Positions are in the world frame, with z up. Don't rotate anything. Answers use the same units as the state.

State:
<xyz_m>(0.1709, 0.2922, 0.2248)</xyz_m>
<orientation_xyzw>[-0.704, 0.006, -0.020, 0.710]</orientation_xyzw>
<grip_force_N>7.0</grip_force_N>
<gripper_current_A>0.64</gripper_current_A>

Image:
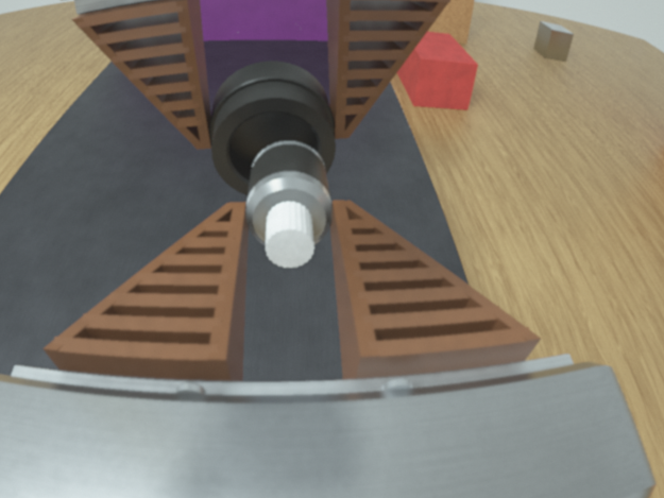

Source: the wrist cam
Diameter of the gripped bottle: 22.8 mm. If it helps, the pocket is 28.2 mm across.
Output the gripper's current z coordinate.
0.2248 m
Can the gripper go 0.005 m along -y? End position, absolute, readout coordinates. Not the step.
(0.1709, 0.2872, 0.2248)
